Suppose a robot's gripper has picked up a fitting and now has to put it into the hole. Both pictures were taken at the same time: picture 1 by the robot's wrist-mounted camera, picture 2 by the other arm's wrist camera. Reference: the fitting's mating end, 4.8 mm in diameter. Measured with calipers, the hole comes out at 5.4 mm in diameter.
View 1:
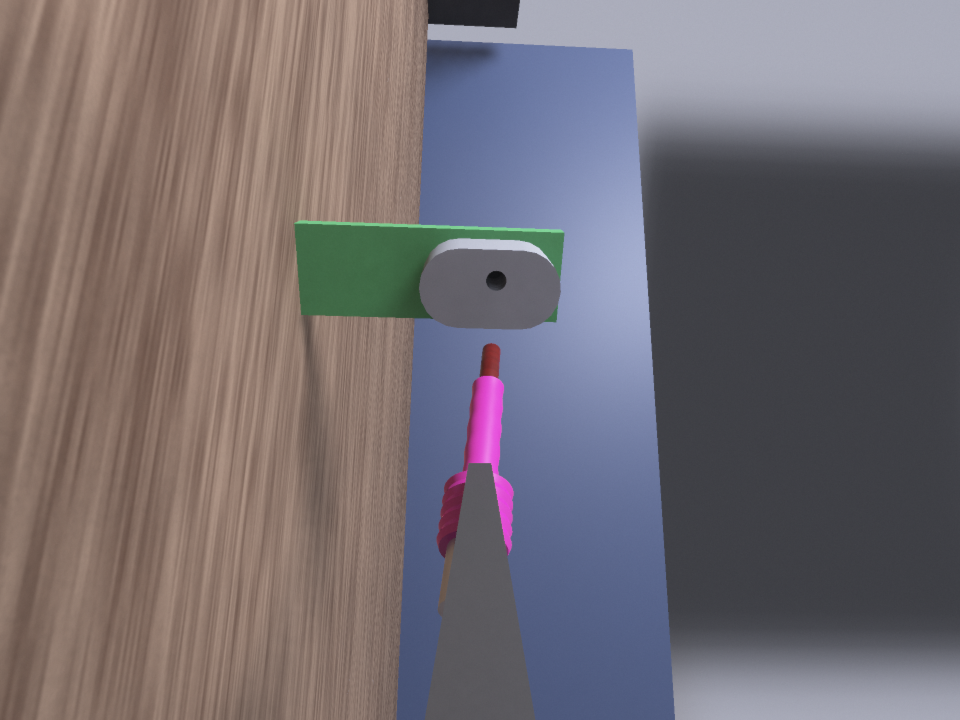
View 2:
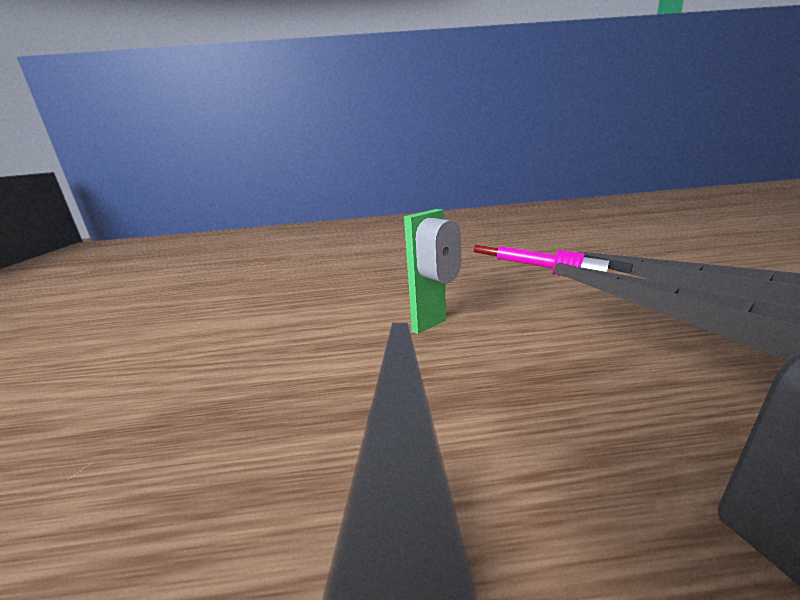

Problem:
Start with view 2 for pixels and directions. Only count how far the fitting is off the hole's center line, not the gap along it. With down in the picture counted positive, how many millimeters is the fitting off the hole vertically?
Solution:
-5.1 mm

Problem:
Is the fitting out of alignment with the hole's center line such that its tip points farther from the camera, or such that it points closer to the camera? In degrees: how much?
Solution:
20° closer

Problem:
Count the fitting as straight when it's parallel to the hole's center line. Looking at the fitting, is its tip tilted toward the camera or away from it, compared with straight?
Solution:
toward

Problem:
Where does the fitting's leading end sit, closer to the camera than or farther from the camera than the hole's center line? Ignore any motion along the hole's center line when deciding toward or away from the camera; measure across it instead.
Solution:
Farther
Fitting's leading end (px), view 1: (491, 350)
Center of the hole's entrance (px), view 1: (496, 280)
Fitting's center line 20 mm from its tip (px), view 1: (486, 403)
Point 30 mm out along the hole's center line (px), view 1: (504, 312)
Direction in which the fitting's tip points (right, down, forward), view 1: [0.07, -0.64, 0.77]
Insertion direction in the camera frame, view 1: [-0.03, -0.36, 0.93]
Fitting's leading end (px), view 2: (474, 248)
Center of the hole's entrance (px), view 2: (445, 251)
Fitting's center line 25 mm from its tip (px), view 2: (517, 255)
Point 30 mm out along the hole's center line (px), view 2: (487, 260)
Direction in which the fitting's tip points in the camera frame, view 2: [-0.86, -0.22, 0.46]
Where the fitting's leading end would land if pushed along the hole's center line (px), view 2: (464, 246)
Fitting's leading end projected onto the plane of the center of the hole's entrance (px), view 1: (490, 340)

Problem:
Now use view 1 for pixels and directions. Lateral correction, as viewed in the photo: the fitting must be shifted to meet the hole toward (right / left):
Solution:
Right

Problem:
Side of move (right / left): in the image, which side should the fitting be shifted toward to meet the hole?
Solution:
Right
